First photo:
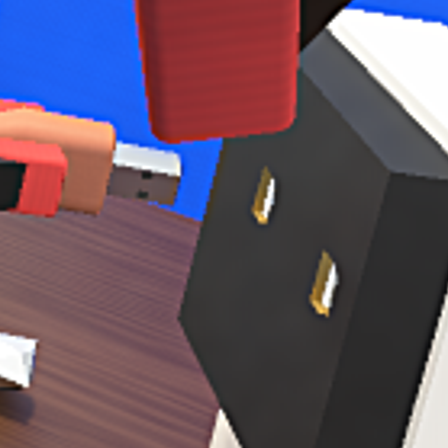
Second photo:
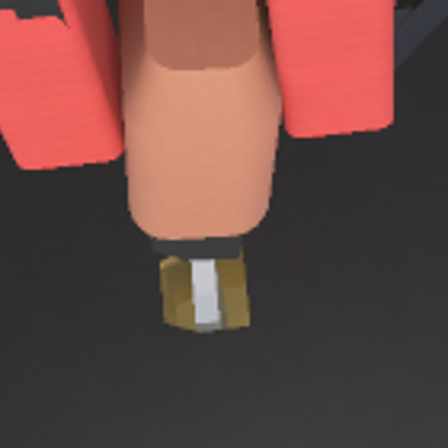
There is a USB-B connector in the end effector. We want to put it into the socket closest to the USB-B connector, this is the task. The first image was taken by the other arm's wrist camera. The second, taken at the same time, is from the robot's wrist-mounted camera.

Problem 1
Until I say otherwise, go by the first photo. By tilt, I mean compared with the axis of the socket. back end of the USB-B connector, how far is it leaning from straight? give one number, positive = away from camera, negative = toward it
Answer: +7°

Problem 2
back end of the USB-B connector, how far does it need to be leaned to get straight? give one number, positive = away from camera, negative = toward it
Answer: -7°

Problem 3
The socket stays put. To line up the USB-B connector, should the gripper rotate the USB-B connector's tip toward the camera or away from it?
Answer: Rotate the tip 7° away from the camera.

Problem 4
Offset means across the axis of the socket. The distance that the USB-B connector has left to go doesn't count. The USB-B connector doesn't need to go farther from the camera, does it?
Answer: No, it doesn't.

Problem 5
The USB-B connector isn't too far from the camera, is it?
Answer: Yes, it is.

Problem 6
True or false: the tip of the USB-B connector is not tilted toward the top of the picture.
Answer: True

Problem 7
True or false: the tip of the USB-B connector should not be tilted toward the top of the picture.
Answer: False

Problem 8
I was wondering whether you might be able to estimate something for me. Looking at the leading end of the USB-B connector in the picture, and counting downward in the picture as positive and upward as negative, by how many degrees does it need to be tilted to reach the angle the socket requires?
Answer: -3°
